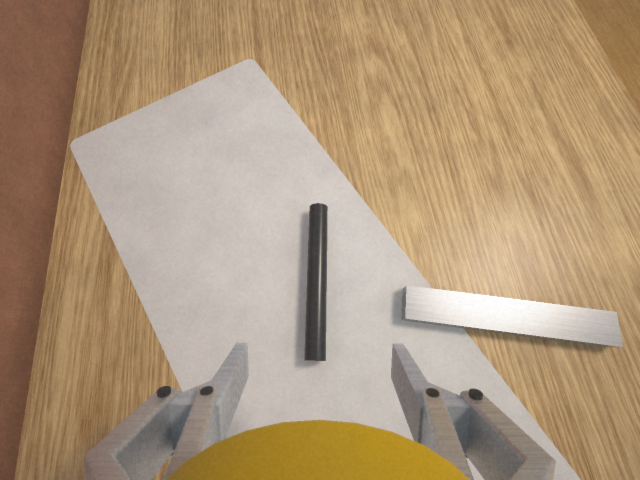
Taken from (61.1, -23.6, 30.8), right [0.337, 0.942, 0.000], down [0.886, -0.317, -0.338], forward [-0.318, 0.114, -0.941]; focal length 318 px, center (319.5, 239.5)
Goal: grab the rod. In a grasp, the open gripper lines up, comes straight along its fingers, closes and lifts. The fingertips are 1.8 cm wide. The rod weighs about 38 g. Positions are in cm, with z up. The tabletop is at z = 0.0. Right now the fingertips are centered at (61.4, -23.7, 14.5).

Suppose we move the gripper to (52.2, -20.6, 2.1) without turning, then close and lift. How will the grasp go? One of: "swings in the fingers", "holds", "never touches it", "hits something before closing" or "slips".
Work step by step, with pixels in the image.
Open fingertips: (281, 248) and (354, 248)
Their height above the table: 2.1 cm
Way in: clear.
The fingers overlap it by 0.3 cm from their tips.
They meet a corner or a slope.
That's too steep for friction to hold.
Answer: slips
